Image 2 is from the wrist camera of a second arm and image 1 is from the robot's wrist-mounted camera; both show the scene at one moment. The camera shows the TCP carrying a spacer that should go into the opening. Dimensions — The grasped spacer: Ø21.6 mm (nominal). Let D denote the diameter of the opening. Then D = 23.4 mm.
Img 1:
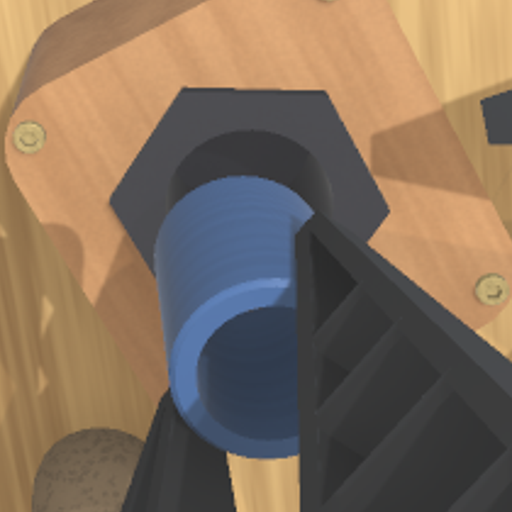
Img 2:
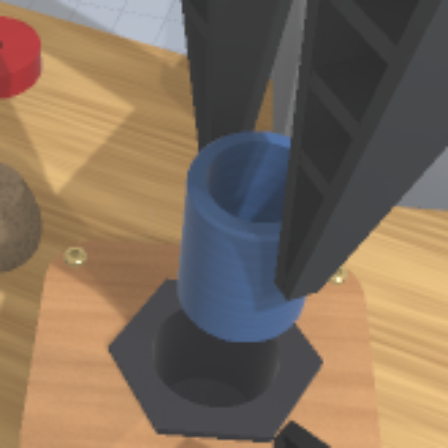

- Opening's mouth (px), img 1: [249, 207]
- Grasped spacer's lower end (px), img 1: [239, 255]
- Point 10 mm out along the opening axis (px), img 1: [254, 240]
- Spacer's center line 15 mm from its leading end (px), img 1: [256, 315]
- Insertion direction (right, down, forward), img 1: [0.06, -0.30, 0.95]
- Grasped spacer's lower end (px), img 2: [241, 288]
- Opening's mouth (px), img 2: [215, 353]
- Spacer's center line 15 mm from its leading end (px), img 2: [251, 233]
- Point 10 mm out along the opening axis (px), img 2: [220, 320]
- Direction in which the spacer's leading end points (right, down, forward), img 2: [0.02, 0.57, 0.82]
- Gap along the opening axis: 17.4 mm
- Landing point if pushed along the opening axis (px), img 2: [230, 348]
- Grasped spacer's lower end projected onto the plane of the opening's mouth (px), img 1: [232, 195]

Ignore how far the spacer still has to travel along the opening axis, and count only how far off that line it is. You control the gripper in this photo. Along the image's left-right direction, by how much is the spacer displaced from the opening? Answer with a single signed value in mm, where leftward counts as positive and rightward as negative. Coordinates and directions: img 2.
-2.5 mm

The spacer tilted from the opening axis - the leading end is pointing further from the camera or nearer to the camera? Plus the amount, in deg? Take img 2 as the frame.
4° further

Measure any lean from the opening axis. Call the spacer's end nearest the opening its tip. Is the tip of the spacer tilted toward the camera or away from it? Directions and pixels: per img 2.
away

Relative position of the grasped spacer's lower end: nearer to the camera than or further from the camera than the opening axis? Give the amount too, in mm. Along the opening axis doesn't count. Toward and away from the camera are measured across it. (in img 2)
1.6 mm further

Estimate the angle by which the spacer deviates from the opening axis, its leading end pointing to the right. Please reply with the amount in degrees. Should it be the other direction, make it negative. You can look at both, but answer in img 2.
0

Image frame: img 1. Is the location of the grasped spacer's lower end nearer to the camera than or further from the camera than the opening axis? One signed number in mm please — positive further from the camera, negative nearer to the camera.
-2.1

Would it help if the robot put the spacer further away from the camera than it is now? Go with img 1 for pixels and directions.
Yes

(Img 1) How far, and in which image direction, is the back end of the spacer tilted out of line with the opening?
4° to the right

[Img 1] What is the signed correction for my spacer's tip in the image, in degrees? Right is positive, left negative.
4°
